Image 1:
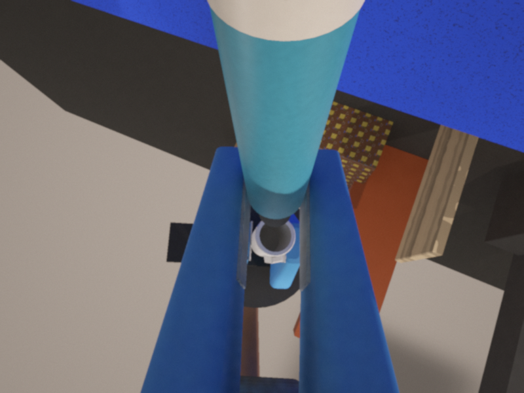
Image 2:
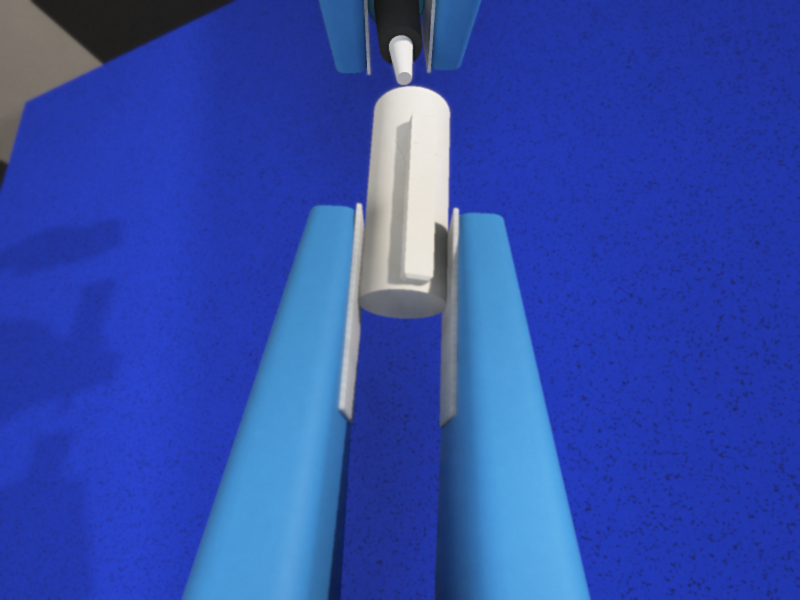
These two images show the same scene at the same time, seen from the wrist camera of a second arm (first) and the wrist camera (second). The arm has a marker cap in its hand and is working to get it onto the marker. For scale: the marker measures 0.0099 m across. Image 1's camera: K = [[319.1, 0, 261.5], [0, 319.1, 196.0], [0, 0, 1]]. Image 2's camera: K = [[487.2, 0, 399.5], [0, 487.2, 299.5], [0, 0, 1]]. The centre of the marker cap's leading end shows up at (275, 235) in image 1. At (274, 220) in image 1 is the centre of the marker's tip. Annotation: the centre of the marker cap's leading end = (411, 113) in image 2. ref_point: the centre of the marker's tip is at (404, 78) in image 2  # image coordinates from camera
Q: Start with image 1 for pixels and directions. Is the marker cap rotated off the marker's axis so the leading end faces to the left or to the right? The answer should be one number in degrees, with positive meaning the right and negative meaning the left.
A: 6
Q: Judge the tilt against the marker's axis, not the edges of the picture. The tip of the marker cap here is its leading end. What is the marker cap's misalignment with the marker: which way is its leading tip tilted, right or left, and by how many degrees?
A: Right, 6 degrees
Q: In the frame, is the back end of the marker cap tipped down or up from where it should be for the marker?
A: up
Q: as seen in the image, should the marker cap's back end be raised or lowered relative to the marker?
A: it should be lowered.
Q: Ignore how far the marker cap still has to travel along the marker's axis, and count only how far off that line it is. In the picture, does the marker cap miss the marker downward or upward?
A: It misses downward in the picture.
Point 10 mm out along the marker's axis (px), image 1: (274, 228)
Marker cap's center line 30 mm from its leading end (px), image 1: (266, 240)
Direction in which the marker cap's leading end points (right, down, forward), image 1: [0.08, -0.19, -0.98]
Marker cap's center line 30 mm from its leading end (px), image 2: (404, 264)
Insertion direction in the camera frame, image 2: [-0.07, -0.88, 0.47]
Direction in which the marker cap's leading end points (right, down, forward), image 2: [0.05, -0.94, 0.34]
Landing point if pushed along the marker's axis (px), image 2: (407, 70)
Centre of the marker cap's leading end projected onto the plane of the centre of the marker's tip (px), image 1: (276, 226)
